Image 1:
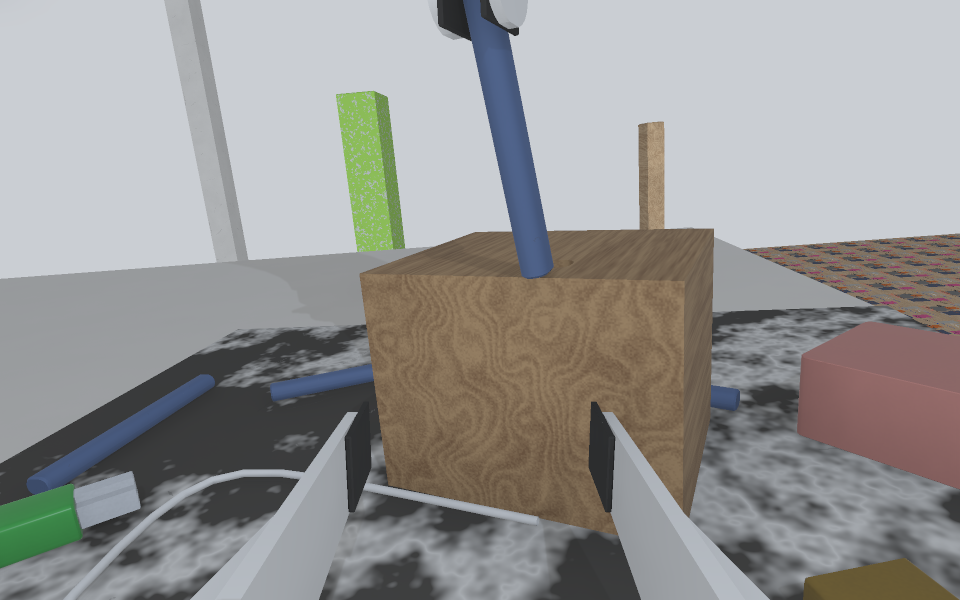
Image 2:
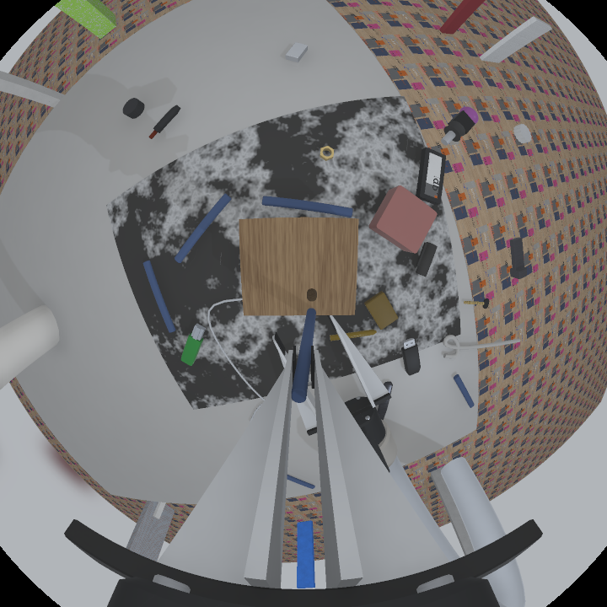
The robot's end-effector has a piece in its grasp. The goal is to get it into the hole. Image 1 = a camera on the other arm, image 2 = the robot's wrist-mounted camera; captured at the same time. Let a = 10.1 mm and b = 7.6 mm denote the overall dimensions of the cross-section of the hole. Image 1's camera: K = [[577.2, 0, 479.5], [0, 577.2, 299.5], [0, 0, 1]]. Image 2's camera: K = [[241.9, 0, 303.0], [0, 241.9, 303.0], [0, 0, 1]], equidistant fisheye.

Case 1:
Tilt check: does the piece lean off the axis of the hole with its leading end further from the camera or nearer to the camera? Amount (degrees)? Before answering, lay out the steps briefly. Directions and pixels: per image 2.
Leading end at (311, 313)
50 mm back along its center line: (305, 350)
If it were straight, that would be at (314, 342)
The difference has a component of 7.7 px further from the camera
At about 1.57 px/mm, that's 7.7 / 1.57 = 4.9 mm
Its back end leans asin(4.9 / 50) = 6° that way, so its leading end points nearer to the camera
Answer: Nearer, 6°
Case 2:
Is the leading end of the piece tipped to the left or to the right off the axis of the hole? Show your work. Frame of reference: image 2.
Leading end at (311, 313)
50 mm back along its center line: (305, 350)
If it were straight, that would be at (314, 342)
The difference has a component of 10.4 px to the left
At about 1.77 px/mm, that's 10.4 / 1.77 = 5.9 mm
Its back end leans asin(5.9 / 50) = 7° that way, so its leading end points to the right
Answer: Right
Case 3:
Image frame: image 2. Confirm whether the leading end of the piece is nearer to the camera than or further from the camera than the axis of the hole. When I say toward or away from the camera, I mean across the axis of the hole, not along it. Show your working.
Image 2: leading end at (311, 313), hole at (311, 295)
Image 1: leading end at (538, 273), hole at (558, 263)
Let g be the gap along the axis, d the offset away from image 2's camera, and s the offset to the right in image 2
s ≈ -2.2 mm
In image 2 it looks 13.6 mm out along the axis: 0.25 g + 0.97 d + 0.02 s = 13.6
In image 1 it looks -2.0 mm out along the axis: 0.98 g - 0.2 d - 0.04 s = -2.0
Solving: g = 0.7 mm, d = 13.9 mm
Answer: Further
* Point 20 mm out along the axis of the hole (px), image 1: (554, 186)
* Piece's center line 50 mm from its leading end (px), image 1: (493, 53)
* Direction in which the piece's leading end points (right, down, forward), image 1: [0.22, 0.93, 0.30]
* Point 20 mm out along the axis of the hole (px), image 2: (313, 302)
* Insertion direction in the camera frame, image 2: [-0.01, -0.29, 0.96]
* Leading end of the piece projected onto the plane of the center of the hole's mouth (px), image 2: (311, 313)
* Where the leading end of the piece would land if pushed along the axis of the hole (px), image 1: (538, 275)
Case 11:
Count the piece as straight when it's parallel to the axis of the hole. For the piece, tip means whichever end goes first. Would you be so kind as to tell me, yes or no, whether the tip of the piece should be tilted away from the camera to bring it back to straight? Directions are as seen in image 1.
No
